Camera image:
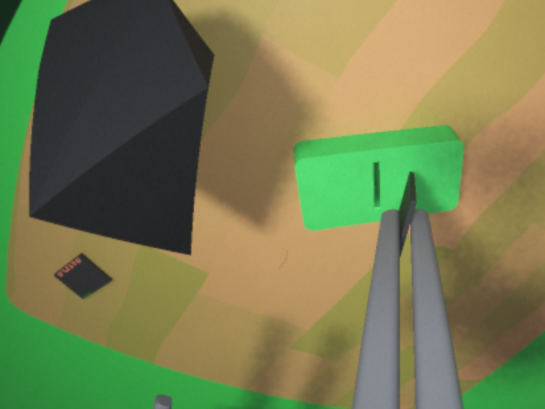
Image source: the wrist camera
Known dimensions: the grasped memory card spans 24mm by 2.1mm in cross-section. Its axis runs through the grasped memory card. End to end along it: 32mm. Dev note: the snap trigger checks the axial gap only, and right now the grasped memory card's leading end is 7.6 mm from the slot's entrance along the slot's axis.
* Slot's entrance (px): (377, 186)
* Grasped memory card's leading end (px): (404, 196)
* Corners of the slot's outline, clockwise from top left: (374, 163), (379, 162), (380, 207), (375, 208)
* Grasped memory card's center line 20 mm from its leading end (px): (405, 216)
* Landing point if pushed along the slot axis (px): (400, 187)
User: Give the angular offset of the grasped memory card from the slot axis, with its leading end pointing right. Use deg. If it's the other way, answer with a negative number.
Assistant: 8.9
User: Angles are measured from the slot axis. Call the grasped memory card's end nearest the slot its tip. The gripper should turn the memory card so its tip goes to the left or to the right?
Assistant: So the tip goes to the left.
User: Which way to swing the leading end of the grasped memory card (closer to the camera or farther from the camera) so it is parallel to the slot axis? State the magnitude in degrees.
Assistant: 18.7° closer
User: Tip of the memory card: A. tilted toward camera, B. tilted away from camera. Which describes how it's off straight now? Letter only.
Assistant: B
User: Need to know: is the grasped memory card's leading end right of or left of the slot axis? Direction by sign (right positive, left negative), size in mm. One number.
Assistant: 10
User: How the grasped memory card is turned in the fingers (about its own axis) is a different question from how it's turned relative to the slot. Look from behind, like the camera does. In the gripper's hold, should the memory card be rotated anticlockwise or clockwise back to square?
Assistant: It should be rotated anticlockwise by 15.2 degrees.
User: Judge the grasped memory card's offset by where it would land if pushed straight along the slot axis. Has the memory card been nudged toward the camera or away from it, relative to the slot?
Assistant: Away from it
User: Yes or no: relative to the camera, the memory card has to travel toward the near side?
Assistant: Yes
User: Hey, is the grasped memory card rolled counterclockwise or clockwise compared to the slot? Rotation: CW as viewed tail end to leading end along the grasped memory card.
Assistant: Clockwise
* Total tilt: 20.7°
